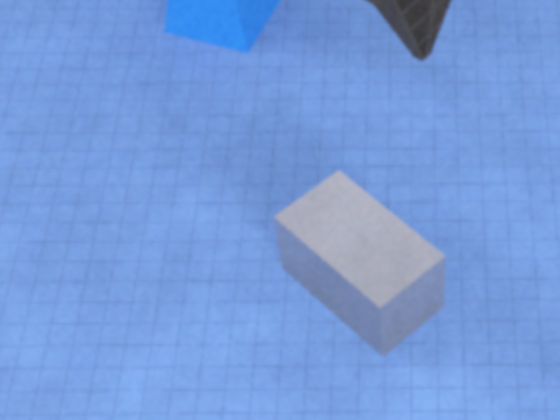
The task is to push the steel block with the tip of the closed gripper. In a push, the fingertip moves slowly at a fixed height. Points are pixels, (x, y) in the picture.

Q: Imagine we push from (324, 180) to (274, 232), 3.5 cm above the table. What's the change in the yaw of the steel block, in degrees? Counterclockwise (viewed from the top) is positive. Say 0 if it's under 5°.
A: 7
